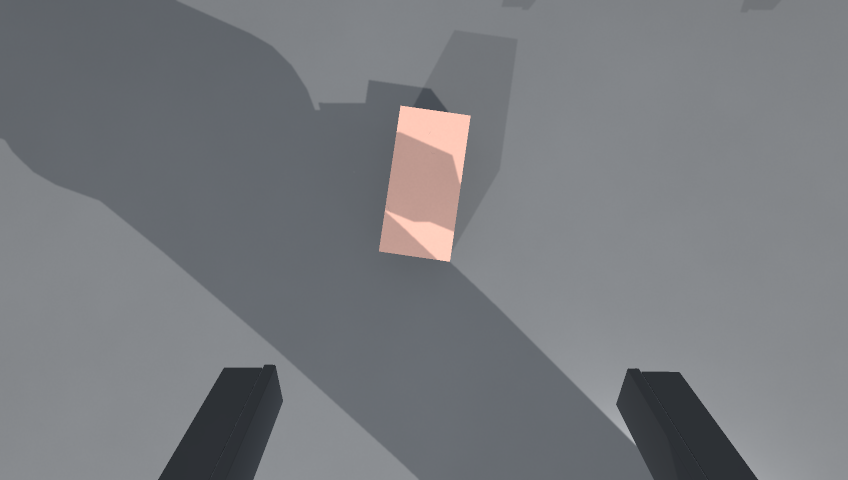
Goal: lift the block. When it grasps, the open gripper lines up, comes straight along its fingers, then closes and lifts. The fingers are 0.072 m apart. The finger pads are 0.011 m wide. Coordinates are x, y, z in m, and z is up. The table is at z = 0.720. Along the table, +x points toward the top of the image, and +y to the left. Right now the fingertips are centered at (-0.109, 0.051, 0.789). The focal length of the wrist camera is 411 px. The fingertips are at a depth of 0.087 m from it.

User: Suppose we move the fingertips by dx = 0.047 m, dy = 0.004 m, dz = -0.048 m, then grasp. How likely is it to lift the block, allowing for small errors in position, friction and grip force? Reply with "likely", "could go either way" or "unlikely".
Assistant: could go either way

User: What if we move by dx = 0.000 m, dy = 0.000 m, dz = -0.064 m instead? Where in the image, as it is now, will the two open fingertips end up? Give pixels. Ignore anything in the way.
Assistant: (341, 328) and (536, 330)

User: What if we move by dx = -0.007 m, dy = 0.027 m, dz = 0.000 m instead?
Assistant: (150, 416) and (492, 419)

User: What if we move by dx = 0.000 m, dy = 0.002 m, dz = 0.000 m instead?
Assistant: (270, 382) and (611, 385)

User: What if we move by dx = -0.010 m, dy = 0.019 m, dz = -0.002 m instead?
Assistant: (194, 426) and (528, 429)
